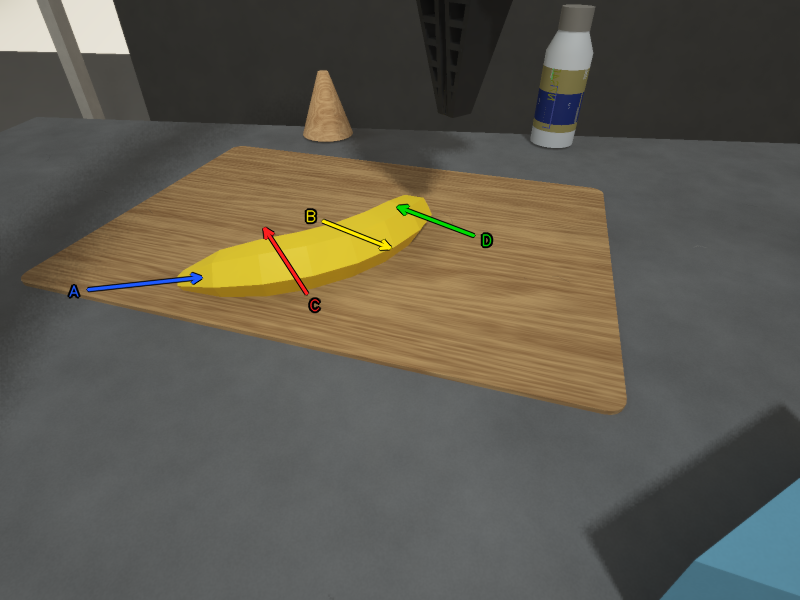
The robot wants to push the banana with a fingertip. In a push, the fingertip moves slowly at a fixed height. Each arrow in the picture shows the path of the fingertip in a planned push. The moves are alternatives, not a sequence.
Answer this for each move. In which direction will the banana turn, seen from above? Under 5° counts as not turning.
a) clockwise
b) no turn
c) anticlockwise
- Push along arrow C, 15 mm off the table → a
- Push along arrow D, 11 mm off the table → c
